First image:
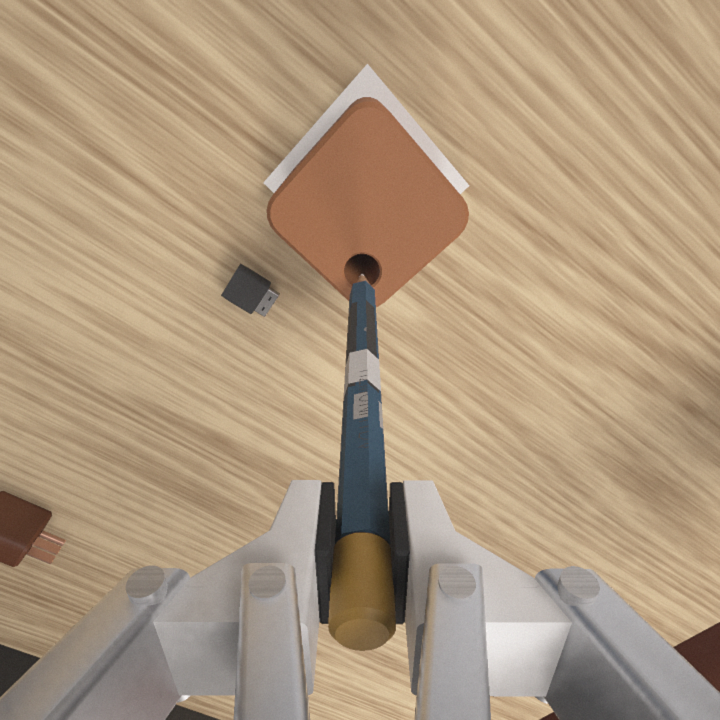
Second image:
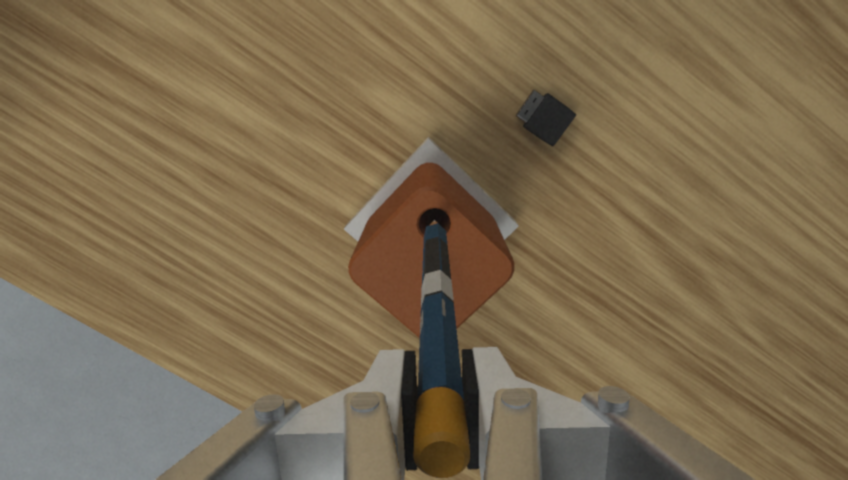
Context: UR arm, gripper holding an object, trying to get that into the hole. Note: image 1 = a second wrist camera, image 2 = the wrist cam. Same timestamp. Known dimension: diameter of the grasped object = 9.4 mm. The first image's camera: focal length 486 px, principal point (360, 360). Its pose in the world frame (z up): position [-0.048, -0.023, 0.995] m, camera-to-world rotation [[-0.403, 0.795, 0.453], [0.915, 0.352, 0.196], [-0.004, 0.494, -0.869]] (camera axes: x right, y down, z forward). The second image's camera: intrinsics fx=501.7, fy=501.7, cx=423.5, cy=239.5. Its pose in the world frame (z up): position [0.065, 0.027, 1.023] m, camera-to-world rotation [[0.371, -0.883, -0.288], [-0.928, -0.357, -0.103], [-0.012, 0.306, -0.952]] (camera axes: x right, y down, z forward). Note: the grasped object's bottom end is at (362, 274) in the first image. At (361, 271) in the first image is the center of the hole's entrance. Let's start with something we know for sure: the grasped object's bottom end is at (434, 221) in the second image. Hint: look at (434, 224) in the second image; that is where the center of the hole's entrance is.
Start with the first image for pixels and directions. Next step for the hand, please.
It's lined up and straight, so push it straight in.
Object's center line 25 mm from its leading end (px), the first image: (362, 299)
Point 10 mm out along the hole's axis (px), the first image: (361, 280)
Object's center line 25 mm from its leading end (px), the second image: (435, 239)
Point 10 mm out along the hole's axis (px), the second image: (434, 230)
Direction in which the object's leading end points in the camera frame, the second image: [0.01, -0.31, 0.95]
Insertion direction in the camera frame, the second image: [0.01, -0.31, 0.95]
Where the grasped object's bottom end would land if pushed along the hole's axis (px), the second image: (434, 221)
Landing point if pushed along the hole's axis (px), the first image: (362, 274)
